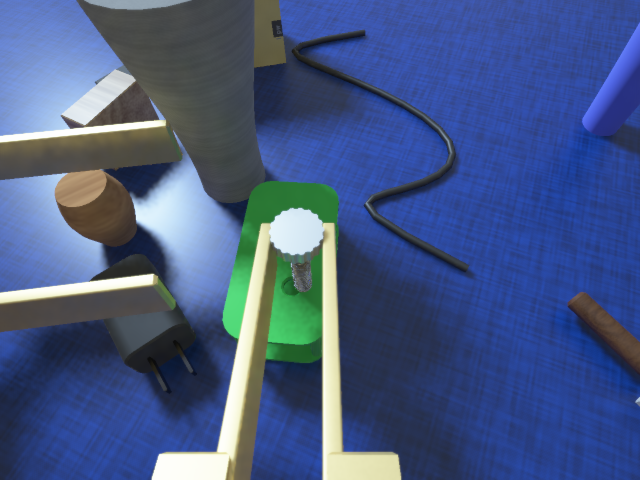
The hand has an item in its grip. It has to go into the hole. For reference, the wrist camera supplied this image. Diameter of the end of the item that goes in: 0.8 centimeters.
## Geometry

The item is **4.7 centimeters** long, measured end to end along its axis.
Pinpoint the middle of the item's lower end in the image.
[303, 284]
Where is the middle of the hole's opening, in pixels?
[292, 286]
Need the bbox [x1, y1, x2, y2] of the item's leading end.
[294, 276, 311, 292]
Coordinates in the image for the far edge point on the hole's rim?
[290, 278]
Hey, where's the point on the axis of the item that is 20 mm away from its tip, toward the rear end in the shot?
[300, 264]
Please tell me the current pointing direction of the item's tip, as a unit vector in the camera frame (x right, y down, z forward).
[0.01, 0.49, 0.87]
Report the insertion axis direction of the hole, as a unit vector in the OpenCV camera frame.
[0.04, 0.51, 0.86]
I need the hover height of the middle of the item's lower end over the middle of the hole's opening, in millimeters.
2
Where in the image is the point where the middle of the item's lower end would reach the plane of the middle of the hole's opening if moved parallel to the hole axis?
[303, 286]
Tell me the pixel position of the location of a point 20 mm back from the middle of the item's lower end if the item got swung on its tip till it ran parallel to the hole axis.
[299, 263]
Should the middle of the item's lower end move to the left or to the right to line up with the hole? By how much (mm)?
5 mm left
